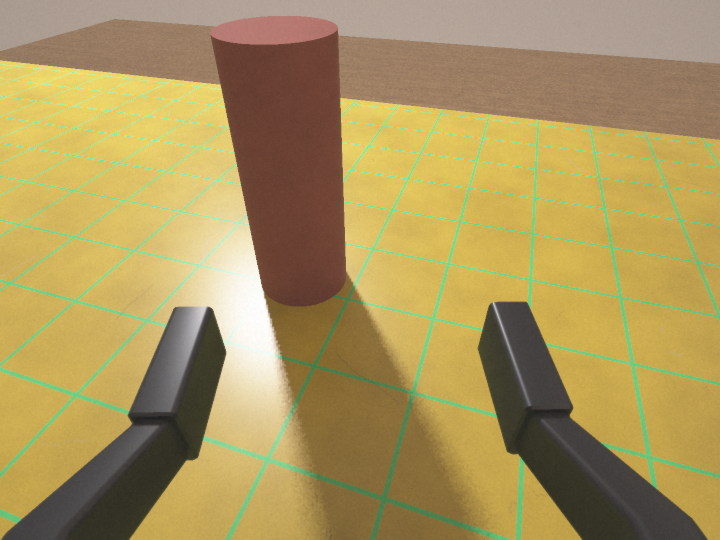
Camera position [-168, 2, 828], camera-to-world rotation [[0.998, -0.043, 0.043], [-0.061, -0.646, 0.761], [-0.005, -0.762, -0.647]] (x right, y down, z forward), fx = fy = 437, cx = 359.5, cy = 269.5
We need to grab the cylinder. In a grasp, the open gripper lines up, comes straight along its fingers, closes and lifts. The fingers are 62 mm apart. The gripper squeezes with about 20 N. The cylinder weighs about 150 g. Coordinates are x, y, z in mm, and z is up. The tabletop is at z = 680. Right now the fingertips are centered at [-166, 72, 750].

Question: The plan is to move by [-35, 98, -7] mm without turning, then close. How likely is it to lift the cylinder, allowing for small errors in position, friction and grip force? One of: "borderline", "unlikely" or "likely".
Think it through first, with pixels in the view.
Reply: Open fingertips: [182, 168] and [332, 166]
Their height above the table: 63 mm
Way in: a finger hits the cylinder at [331, 159].
Answer: unlikely

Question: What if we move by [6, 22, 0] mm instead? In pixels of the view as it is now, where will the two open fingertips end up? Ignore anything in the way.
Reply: [258, 270] and [483, 267]

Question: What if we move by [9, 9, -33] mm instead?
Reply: [279, 380] and [483, 377]

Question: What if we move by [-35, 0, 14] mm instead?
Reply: [42, 295] and [334, 290]

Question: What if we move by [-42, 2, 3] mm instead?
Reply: [33, 324] and [303, 320]

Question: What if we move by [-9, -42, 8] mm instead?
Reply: [95, 508] and [507, 500]

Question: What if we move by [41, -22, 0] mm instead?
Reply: [406, 402] and [711, 396]
